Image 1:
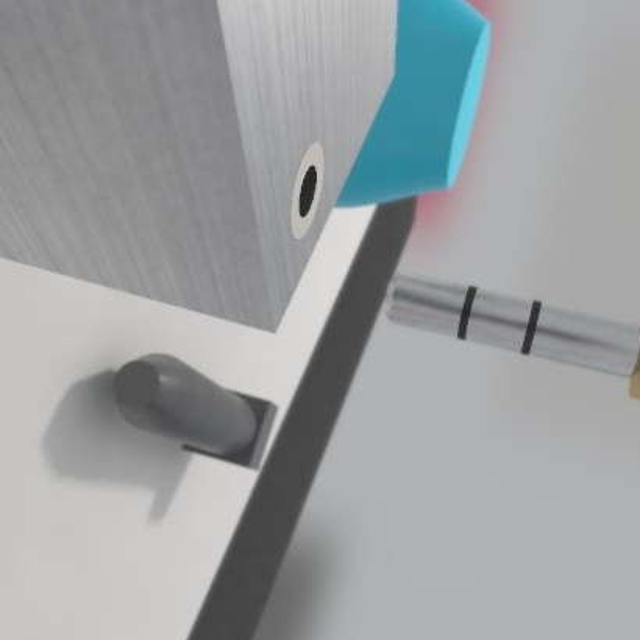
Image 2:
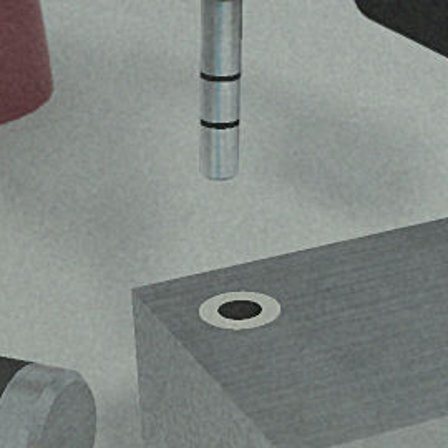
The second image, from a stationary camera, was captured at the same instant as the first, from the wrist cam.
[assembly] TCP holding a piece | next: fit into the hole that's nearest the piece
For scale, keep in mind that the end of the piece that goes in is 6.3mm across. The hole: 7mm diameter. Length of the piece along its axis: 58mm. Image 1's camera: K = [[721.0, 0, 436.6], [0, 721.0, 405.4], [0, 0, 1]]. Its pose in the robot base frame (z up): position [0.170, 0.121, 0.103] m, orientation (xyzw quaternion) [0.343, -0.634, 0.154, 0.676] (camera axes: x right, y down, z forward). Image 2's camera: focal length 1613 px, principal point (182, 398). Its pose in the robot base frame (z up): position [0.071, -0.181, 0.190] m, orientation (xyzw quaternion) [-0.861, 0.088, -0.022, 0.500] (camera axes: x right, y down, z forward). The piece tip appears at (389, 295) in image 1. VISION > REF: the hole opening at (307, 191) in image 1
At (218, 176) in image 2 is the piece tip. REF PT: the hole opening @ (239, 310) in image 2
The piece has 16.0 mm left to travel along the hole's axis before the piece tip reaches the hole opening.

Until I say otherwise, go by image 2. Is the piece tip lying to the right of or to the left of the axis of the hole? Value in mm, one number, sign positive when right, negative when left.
-2.5

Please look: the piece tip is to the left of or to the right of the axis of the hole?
Left

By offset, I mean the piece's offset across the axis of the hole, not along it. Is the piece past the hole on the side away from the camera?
Yes

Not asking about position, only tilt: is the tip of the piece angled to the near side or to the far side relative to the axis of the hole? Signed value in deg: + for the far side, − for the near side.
-1

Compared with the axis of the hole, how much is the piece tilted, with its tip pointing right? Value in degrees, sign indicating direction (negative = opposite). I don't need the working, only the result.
-3

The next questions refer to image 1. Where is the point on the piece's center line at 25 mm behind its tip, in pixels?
(599, 343)

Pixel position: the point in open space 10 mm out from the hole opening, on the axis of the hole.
(379, 210)

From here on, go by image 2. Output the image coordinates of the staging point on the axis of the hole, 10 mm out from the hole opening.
(237, 251)

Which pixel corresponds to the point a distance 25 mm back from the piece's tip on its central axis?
(221, 22)

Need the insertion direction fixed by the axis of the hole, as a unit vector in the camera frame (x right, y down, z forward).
[0.05, 0.86, 0.50]

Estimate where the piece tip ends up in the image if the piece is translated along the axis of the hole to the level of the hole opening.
(222, 266)

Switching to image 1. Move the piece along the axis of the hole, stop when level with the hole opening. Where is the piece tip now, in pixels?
(260, 259)

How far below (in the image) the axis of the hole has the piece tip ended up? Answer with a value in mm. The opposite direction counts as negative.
+9.6

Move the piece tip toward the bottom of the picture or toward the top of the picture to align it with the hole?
Up
